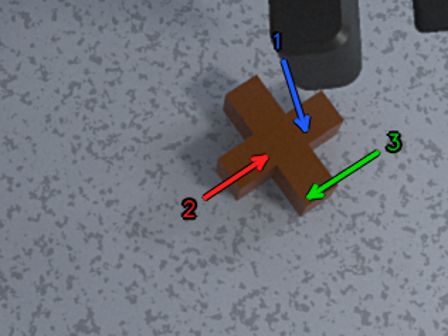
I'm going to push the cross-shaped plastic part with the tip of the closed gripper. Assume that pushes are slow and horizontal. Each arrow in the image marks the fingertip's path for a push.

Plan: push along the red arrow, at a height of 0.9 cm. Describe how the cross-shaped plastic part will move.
It slides along with almost no turn.

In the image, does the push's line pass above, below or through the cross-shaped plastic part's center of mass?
Through it

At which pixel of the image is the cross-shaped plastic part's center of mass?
(278, 146)

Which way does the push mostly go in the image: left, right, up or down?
right

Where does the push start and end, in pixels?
From (205, 197) to (265, 157)
